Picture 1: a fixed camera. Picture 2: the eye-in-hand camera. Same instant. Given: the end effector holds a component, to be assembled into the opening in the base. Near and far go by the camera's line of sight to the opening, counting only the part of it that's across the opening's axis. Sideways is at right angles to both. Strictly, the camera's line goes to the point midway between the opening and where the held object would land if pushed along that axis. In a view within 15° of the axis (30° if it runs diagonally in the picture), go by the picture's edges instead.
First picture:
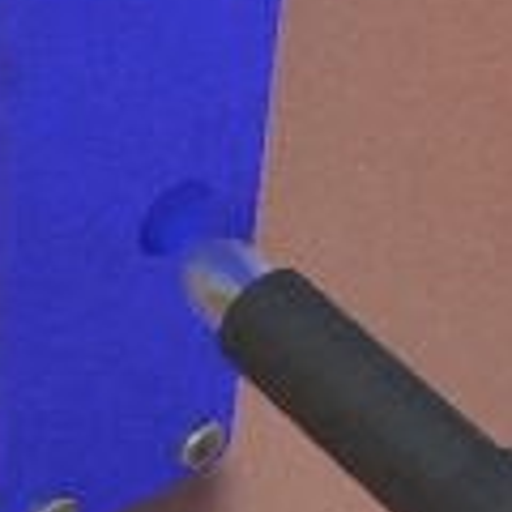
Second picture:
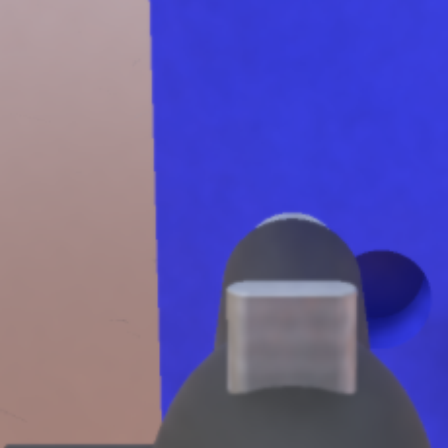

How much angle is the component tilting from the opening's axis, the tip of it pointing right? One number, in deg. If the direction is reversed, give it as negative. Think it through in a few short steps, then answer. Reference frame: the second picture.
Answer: Tip at (292, 253)
30 mm back along its center line: (292, 374)
If it were straight, that would be at (292, 374)
The difference has a component of 0.0 px right
At about 15.2 px/mm, that's 0.0 / 15.2 = 0.0 mm
Its rear end leans asin(0.0 / 30) = 0° that way
So: 0
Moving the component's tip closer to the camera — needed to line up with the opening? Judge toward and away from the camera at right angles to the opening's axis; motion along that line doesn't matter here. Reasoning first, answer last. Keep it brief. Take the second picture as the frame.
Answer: The second picture: tip at (292, 253), opening at (380, 300)
The first picture: tip at (199, 259), opening at (175, 218)
Let g be the gap along the axis, d the offset away from the second picture's camera, and s the offset to the right in the second picture
s ≈ -7.2 mm
In the second picture it looks -5.0 mm out along the axis: 0.29 g + 0.95 d + 0.07 s = -5.0
In the first picture it looks 4.3 mm out along the axis: 0.81 g + 0.49 d + 0.31 s = 4.3
Solving: g = 13.4 mm, d = -8.8 mm
So: No
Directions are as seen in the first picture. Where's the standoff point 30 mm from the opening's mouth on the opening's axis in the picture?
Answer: (368, 391)
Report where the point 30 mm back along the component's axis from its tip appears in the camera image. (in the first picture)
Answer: (409, 448)
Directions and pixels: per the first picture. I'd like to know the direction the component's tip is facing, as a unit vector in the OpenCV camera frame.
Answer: [-0.59, -0.49, 0.64]
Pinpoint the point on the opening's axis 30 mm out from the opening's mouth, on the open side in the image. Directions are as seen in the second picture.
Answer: (399, 416)
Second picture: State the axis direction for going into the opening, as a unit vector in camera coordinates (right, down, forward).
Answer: [0.00, -0.36, 0.93]
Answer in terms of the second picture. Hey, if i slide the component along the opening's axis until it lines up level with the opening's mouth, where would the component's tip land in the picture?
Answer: (292, 213)
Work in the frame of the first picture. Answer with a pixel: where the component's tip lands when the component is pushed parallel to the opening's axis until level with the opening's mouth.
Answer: (117, 184)
